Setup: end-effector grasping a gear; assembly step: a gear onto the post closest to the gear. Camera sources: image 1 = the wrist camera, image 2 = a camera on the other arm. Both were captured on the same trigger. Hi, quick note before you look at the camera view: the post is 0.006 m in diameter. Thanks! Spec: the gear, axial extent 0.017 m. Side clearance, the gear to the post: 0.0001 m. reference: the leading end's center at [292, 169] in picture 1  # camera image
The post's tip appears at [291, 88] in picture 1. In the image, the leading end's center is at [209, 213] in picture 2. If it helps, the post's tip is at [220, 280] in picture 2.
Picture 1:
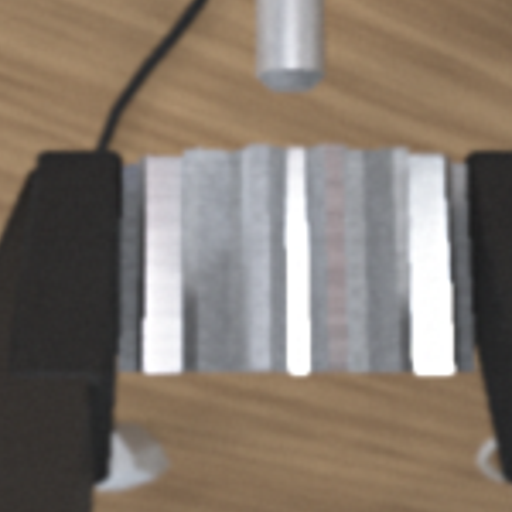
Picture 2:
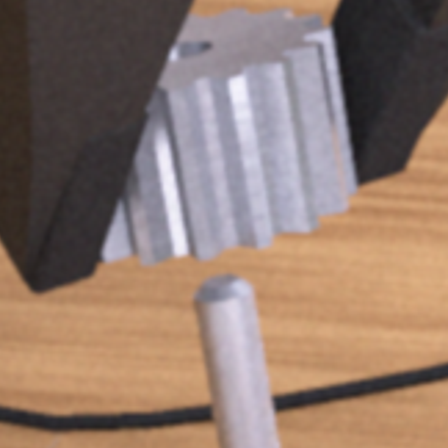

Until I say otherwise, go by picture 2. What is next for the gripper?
It's lined up and straight, so guide it straight on.
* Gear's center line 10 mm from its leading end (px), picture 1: [294, 289]
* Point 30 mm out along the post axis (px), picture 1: [295, 452]
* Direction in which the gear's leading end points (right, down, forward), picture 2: [0.15, 0.93, 0.34]
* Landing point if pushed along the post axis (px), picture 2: [220, 280]
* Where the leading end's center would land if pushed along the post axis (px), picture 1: [291, 88]
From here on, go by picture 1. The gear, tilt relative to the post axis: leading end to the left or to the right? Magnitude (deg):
0 degrees
